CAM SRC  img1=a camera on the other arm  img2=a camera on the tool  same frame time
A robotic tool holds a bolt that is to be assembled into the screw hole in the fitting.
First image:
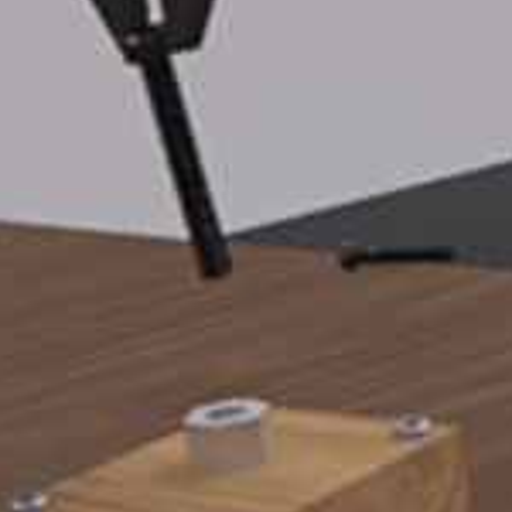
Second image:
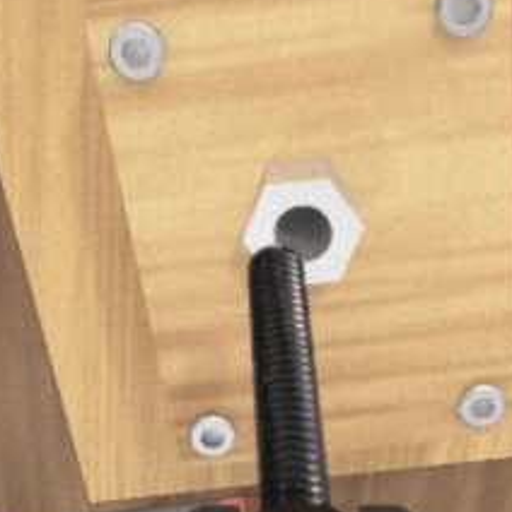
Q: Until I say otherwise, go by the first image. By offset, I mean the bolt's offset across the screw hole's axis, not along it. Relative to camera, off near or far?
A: Far

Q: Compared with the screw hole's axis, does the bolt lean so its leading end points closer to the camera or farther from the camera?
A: farther

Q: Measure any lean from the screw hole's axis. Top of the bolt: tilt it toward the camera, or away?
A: Away

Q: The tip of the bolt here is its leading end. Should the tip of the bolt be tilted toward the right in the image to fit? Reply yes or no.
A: no

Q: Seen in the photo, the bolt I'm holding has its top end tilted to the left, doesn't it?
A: Yes

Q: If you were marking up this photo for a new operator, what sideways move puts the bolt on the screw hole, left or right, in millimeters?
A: Left, 2 mm

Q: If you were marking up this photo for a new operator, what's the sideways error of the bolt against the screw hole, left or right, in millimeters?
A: Right, 2 mm
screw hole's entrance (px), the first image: (226,412)
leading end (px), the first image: (217,275)
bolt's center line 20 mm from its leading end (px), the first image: (184,163)
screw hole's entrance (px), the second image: (303,234)
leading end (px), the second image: (275,267)
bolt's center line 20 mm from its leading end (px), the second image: (285,392)
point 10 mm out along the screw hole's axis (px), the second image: (303,265)
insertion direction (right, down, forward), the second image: [0.00, -0.57, 0.82]
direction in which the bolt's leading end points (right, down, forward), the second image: [-0.06, -0.73, 0.68]
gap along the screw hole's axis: 22 mm
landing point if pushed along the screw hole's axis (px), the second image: (278,197)
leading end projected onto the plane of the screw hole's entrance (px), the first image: (235,403)

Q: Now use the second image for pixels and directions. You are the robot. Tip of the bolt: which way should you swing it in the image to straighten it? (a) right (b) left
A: a

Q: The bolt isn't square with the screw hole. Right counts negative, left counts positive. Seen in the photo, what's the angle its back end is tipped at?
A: -3.8°
